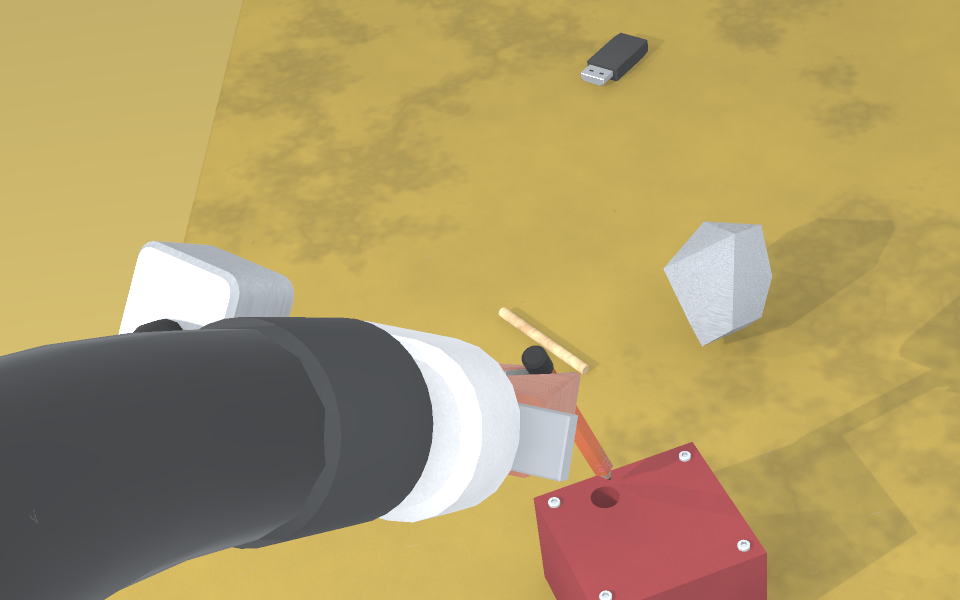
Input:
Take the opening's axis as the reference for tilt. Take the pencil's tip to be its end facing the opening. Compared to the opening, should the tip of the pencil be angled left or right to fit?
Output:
Left.
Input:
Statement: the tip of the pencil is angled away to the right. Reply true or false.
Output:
true
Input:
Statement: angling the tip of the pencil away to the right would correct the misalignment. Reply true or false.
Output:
false
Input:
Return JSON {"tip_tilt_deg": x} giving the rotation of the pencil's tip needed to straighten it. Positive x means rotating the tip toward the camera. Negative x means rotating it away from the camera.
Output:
{"tip_tilt_deg": 19}
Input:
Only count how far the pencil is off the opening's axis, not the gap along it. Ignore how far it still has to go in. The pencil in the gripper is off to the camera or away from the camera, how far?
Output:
Away from the camera, 4.9 mm.
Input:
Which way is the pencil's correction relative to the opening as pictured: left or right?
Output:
Left
